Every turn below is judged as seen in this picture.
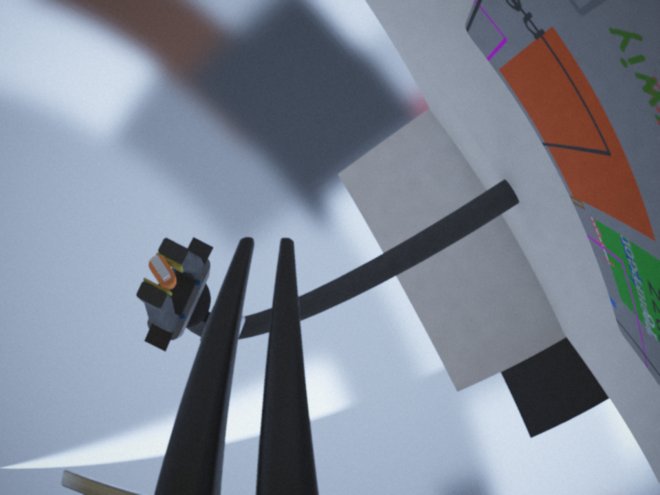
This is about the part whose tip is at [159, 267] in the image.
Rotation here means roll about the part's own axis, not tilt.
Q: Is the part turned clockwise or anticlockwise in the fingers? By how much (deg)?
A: Clockwise, 29°
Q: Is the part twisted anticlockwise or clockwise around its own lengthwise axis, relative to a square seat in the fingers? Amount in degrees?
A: Clockwise, 29°
